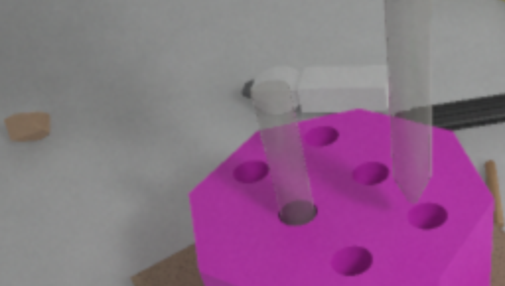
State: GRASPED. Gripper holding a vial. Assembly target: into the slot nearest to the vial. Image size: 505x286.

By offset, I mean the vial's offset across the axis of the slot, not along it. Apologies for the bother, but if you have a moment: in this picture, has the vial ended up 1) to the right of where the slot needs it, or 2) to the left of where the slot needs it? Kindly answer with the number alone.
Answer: 2
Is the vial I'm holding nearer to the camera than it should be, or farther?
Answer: It's nearer than it should be.
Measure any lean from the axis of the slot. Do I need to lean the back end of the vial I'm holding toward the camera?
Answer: No.
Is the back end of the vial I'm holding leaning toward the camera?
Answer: Yes.
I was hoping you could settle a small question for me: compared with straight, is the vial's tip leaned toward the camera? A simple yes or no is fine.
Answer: No
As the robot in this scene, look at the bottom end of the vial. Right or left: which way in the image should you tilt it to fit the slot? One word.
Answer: right
